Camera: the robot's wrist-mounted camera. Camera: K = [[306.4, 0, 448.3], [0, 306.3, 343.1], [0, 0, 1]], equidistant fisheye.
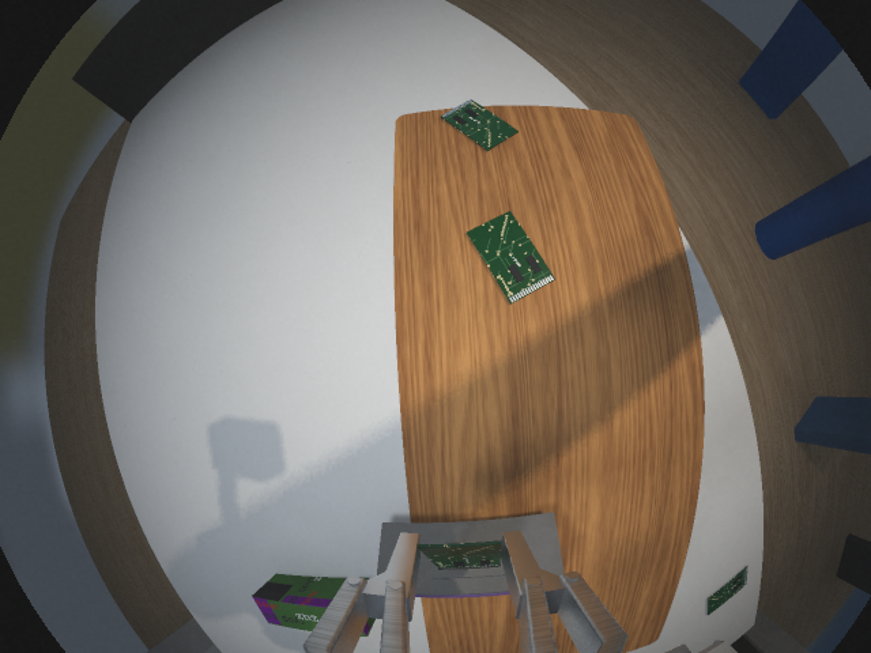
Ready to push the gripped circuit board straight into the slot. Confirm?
Yes. It's lined up and straight, so slide it straight in.
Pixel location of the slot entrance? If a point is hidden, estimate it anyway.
x=469, y=566
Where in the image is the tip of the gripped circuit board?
x=469, y=566
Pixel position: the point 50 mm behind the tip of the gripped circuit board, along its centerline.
x=461, y=549
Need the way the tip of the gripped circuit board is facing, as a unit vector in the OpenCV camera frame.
[0.13, 0.77, 0.62]
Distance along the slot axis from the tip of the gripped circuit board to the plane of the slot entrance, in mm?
Hard to tell from nearly end-on: about 0 to 18 mm. A side view would help.
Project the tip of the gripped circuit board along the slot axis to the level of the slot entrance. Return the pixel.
x=469, y=566
